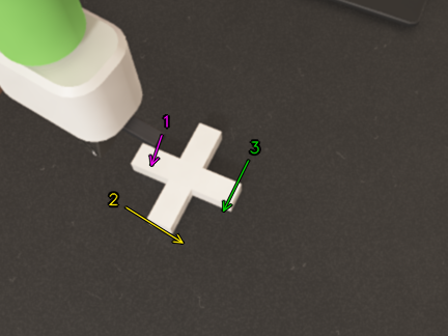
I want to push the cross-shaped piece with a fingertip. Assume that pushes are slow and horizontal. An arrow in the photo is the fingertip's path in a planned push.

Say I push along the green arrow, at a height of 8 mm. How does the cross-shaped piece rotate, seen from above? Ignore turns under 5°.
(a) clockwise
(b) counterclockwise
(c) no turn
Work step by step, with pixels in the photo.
The push goes from [248, 160] to [223, 210].
In the photo, it goes mostly down.
The center of mass is at [186, 176].
The push's line passes right of the center of mass.
Pushing down, right of the center of mass, turns it clockwise.
Answer: a
